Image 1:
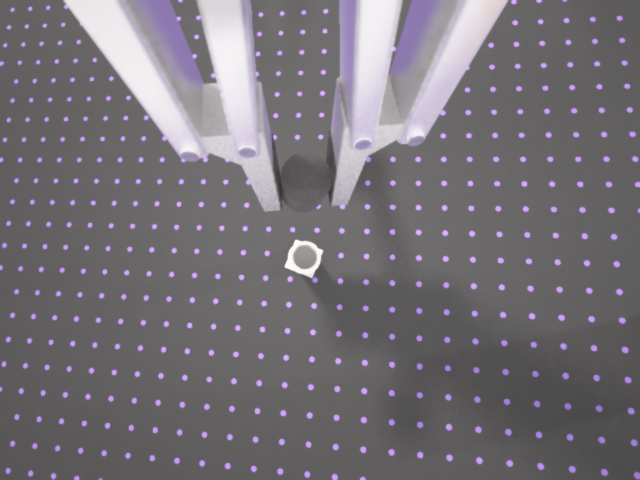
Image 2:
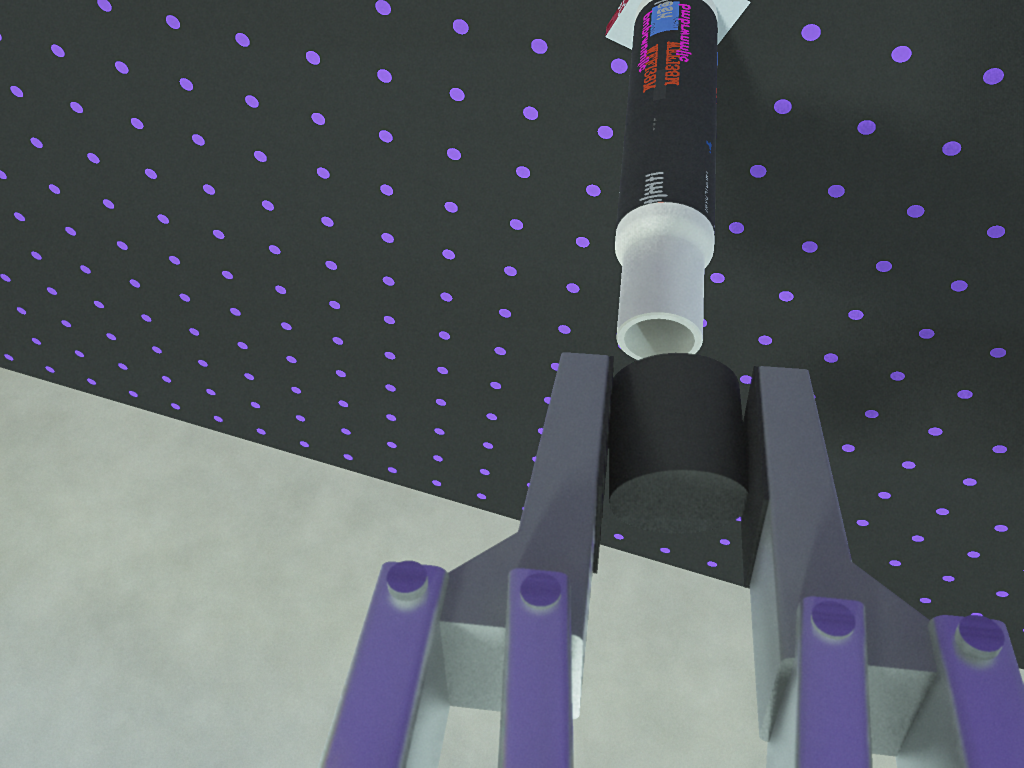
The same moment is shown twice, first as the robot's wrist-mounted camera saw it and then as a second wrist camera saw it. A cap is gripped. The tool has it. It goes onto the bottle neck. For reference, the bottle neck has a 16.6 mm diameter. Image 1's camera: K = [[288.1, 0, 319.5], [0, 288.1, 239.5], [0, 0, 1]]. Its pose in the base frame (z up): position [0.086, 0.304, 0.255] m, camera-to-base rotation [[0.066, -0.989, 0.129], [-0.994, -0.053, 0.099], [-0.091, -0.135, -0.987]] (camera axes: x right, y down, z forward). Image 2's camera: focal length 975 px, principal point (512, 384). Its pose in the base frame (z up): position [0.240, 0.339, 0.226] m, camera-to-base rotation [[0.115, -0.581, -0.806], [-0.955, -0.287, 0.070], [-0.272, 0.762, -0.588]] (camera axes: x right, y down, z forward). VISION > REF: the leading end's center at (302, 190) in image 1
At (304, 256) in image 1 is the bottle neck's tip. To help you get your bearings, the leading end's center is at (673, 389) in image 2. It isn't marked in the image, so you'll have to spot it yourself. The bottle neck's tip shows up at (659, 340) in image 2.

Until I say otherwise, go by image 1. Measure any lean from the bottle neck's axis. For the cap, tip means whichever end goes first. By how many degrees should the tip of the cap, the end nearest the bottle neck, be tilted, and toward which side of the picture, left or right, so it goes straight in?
4° to the right
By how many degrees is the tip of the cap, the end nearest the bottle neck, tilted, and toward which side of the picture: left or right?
4° to the left
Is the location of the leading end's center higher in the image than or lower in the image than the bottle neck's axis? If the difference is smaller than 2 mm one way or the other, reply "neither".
higher
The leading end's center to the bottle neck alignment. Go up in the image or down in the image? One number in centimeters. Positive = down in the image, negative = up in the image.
2.87
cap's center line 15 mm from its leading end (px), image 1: (305, 181)
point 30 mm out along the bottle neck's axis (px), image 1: (305, 255)
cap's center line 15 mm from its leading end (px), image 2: (677, 476)
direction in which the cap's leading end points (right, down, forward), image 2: [0.05, -0.83, 0.55]
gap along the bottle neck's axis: 3.05 cm
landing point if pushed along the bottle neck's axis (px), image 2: (679, 239)
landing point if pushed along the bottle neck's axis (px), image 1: (302, 204)
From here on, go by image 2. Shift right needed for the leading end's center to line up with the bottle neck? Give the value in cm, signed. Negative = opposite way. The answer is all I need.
-0.27
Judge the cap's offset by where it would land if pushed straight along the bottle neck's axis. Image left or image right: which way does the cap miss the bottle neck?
Image right
